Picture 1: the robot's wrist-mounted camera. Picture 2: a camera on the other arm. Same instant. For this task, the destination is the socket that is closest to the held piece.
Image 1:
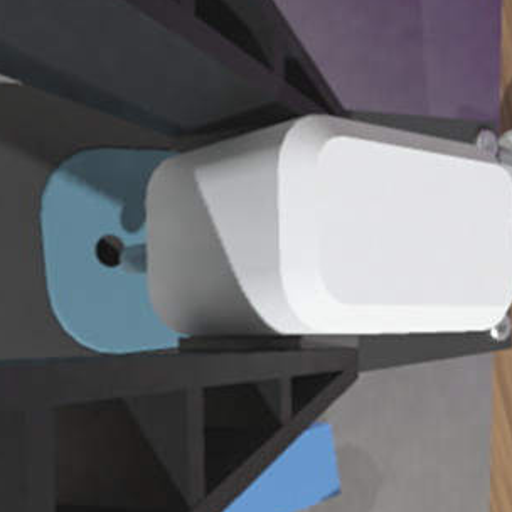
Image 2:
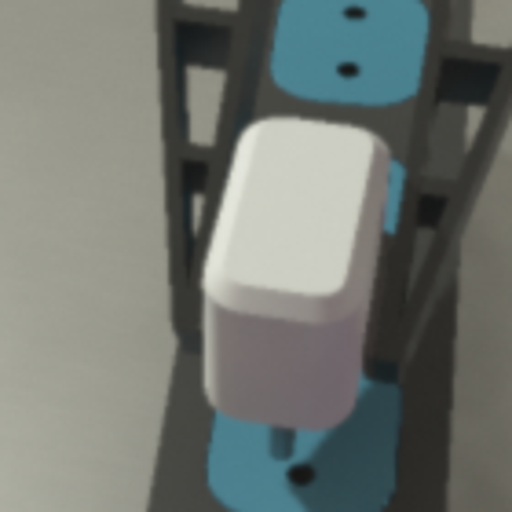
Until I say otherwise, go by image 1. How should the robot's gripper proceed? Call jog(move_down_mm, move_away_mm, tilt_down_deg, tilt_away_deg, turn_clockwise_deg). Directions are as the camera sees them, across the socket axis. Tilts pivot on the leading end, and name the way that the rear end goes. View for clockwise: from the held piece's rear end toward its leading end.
jog(-2.7, 0.2, -1, -4, -5)
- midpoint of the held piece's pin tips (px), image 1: (184, 262)
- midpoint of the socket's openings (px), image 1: (164, 248)
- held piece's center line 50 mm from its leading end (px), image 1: (426, 229)
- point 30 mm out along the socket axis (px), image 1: (272, 229)
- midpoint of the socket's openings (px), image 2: (306, 431)
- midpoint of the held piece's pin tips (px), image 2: (291, 408)
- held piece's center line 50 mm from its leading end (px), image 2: (300, 204)
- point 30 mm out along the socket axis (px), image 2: (313, 311)
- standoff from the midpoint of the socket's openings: 5.8 mm
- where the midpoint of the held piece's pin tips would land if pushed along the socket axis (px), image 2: (290, 430)
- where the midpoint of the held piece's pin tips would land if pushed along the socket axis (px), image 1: (166, 265)
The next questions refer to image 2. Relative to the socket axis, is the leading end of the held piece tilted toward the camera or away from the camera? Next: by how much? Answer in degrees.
away, 3.6 deg
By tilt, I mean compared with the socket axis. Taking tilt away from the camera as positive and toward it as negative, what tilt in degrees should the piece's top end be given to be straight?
+3.6°
